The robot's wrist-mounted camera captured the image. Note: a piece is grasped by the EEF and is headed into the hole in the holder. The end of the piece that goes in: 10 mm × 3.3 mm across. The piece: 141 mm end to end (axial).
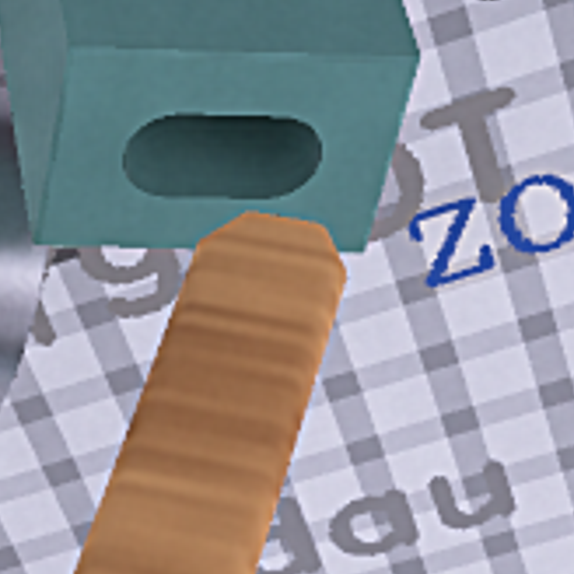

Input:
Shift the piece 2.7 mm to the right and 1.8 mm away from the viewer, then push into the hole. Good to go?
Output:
Not yet. That move goes the wrong way. Swing the piece's tail end 19 degrees to the right and 9 degrees away from the viewer, pivoting on its leading end. Roll it 5 degrees clockwise, as seen from its tail end. Shift the piece 2.7 mm to the left and 1.8 mm away from the viewer. Then slide it straight in.
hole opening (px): (222, 157)
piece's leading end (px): (282, 229)
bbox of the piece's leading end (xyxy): [237, 211, 327, 246]
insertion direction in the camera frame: [0.00, -0.71, 0.70]
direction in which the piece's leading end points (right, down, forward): [0.36, -0.65, 0.67]
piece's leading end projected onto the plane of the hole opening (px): (256, 127)
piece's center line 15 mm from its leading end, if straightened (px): (322, 381)
